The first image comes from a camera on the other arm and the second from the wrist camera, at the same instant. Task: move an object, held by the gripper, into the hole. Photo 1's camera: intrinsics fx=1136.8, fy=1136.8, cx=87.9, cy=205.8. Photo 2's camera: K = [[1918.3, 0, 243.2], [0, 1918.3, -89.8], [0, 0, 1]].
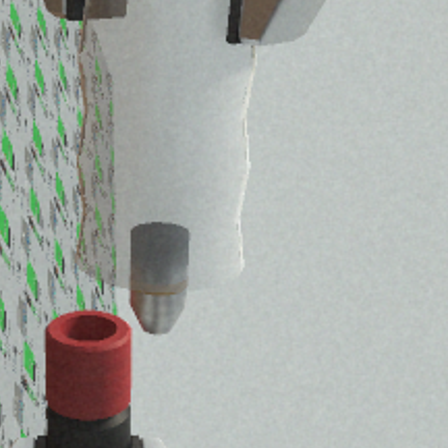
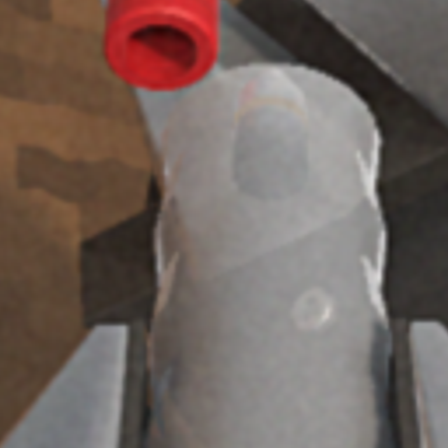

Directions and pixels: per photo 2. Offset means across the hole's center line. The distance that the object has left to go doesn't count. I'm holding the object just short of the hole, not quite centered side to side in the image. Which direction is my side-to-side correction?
Leftward.

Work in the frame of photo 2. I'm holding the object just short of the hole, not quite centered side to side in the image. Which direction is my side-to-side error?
Rightward.

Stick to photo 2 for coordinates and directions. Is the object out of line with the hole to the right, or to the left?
right

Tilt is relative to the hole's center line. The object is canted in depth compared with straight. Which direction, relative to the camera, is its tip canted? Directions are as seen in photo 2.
Away from the camera

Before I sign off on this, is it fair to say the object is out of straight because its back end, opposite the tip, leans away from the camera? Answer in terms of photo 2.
No
